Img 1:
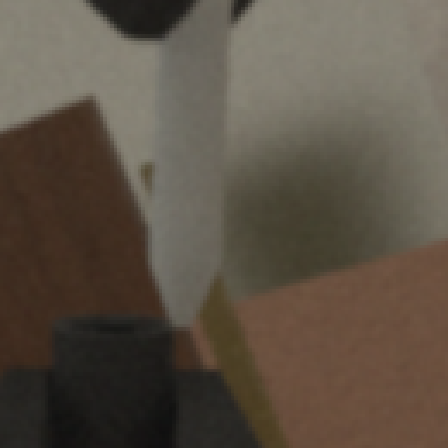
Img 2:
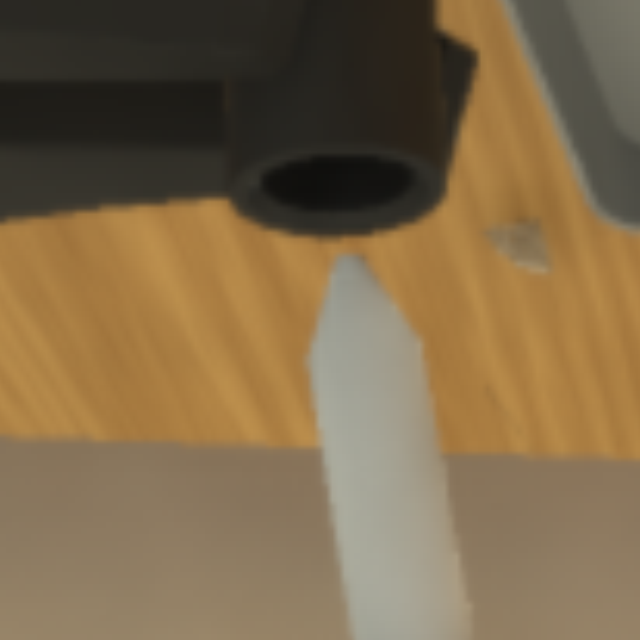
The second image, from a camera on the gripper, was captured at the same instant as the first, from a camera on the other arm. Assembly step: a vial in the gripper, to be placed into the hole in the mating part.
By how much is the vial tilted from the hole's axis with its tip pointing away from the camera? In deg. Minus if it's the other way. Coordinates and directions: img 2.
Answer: 3.2
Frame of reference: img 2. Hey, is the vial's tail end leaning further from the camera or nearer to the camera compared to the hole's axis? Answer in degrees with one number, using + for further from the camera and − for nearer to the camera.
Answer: -3.2
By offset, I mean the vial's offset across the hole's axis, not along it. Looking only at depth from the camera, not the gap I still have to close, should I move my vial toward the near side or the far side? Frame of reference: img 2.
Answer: Toward the near side.
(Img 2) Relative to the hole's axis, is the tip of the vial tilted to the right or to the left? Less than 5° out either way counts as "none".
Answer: Left
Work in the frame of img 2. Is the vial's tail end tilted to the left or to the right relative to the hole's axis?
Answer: Right
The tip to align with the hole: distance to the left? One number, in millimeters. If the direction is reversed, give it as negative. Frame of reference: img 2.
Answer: 0.6
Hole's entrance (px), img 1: [113, 324]
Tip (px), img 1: [182, 327]
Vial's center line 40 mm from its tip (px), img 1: [194, 25]
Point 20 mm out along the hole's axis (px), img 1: [115, 180]
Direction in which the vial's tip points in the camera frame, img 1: [-0.04, 0.99, 0.10]
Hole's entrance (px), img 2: [338, 193]
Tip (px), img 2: [348, 259]
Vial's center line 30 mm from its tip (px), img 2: [405, 593]
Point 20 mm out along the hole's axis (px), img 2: [350, 431]
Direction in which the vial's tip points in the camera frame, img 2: [-0.16, -0.95, 0.27]
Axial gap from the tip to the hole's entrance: 0.9 mm
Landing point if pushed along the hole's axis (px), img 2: [348, 249]
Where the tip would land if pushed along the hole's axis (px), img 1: [182, 333]
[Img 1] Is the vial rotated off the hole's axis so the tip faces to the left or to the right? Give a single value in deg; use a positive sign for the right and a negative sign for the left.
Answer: -1.1
